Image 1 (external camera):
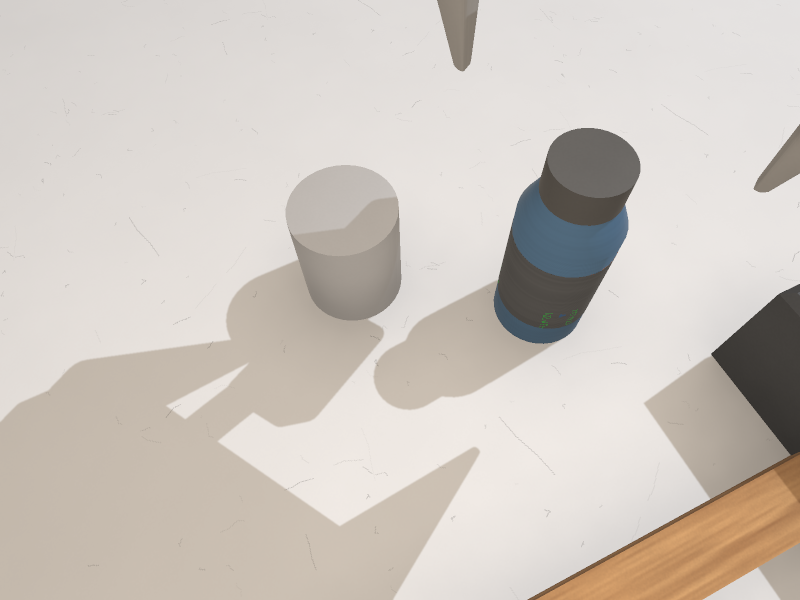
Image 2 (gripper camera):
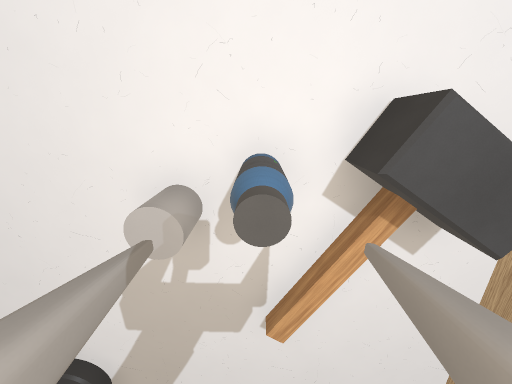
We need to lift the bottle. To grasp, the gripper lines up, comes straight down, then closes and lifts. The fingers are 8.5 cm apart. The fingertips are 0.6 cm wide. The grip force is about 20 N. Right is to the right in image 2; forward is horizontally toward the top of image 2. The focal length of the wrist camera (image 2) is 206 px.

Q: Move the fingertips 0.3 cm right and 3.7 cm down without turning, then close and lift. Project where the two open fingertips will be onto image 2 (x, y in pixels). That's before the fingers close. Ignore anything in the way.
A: (190, 208) and (338, 210)

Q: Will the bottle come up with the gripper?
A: Yes.
